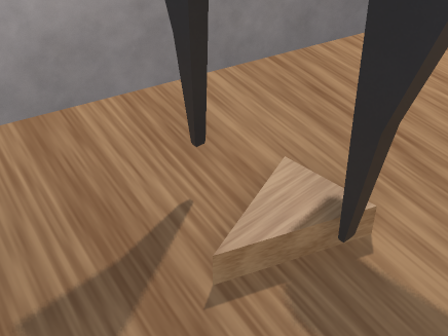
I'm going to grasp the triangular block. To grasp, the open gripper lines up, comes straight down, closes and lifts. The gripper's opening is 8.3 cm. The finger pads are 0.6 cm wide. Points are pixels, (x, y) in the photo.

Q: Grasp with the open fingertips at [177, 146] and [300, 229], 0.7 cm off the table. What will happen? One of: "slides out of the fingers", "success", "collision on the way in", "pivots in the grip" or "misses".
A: collision on the way in
